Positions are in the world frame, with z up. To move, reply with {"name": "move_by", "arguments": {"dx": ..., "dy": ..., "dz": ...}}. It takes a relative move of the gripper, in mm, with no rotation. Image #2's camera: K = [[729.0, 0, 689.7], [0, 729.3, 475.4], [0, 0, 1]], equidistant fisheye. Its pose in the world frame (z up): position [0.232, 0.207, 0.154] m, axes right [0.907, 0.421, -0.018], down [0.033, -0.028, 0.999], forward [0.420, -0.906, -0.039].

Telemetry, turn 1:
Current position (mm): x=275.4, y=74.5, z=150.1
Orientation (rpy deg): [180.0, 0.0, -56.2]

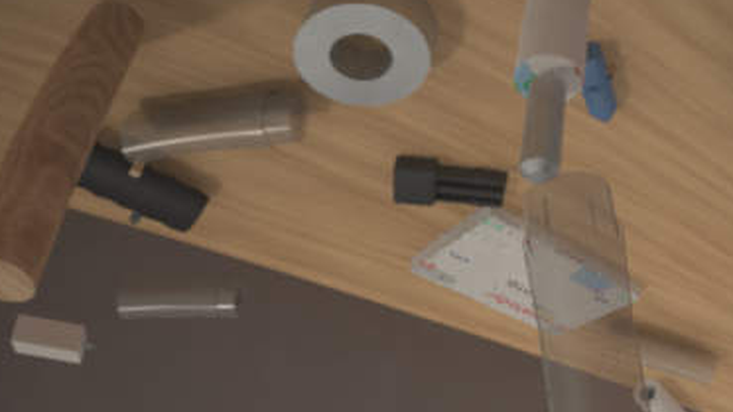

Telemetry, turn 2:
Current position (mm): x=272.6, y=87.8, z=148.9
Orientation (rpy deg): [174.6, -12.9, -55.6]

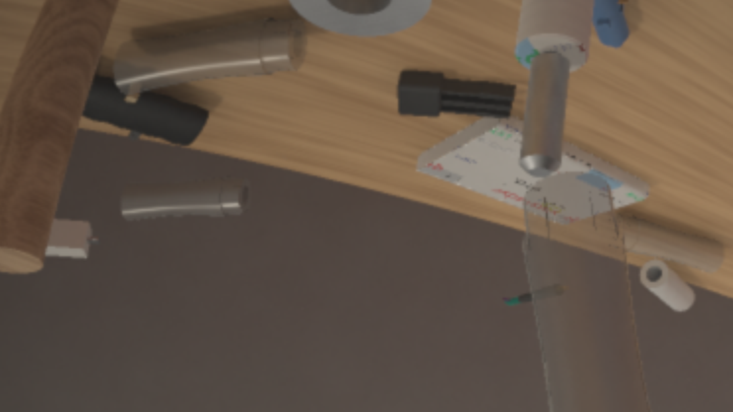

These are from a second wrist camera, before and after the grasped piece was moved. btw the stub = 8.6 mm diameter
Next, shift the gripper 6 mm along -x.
{"name": "move_by", "arguments": {"dx": -6.0, "dy": 0.0, "dz": 0.0}}

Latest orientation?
[174.6, -12.9, -55.6]

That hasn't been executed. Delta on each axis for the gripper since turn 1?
x=-2.8, y=13.3, z=-1.2
